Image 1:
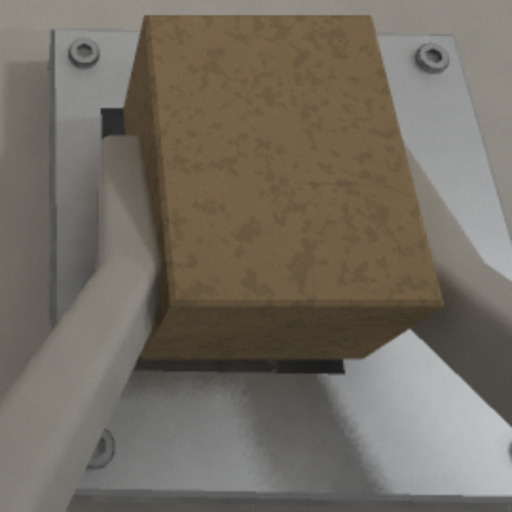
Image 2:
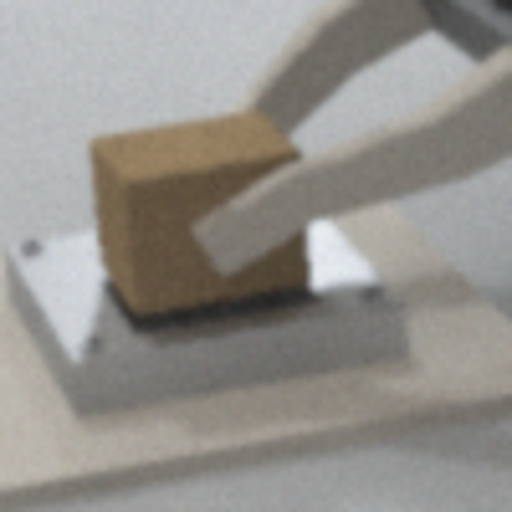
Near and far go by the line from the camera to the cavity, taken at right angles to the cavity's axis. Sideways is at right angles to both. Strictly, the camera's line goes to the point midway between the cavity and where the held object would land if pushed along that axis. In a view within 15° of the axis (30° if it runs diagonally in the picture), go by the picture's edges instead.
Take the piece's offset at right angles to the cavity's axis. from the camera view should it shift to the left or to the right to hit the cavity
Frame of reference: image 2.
to the right
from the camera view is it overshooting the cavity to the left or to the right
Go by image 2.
to the left
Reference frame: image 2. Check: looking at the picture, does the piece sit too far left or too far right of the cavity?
Too far left
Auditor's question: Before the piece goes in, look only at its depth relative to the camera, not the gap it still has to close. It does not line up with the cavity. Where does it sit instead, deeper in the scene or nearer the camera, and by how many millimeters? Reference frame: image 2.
Deeper in the scene, 2.4 mm
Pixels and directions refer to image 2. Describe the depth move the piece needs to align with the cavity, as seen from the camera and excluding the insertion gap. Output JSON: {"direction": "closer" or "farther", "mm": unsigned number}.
{"direction": "closer", "mm": 2.4}
